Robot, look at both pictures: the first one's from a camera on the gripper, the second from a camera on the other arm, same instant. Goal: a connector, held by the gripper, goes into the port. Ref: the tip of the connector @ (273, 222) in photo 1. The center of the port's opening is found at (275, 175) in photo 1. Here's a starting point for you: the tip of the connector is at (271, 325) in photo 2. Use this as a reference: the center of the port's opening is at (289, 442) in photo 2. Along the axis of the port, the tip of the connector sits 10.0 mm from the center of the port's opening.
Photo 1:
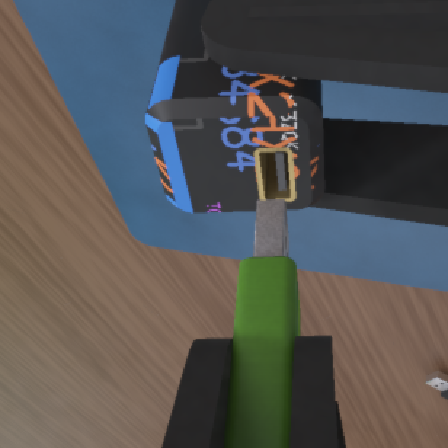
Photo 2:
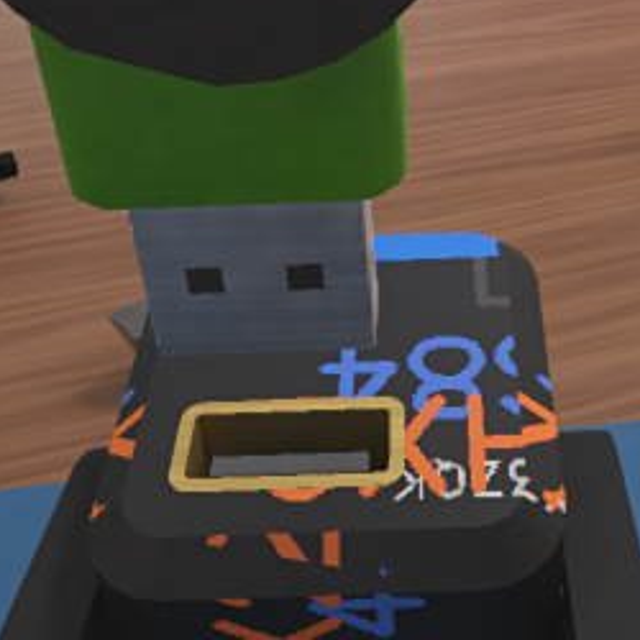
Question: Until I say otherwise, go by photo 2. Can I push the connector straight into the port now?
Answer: Yes. It's lined up and straight, so guide it straight in.

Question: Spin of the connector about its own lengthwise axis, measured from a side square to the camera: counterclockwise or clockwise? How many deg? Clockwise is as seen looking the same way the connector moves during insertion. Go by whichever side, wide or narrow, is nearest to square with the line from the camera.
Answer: 13 deg clockwise

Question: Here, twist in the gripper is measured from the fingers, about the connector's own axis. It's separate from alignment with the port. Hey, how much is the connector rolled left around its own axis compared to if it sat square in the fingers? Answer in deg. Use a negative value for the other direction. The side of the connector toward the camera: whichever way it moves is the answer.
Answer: 0
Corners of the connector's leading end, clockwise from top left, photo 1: (256, 198), (285, 198), (289, 243), (262, 244)
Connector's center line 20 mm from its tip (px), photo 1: (269, 336)
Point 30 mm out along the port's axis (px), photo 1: (269, 336)
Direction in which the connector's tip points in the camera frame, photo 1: [-0.01, -0.66, 0.75]
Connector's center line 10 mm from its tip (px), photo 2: (250, 187)
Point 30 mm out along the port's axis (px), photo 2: (225, 24)
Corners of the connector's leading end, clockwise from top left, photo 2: (173, 300), (378, 293), (376, 351), (158, 359)
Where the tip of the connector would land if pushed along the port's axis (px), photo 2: (289, 442)
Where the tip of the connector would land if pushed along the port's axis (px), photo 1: (275, 175)

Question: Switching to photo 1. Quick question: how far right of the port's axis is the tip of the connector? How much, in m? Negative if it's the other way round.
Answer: 0.0000
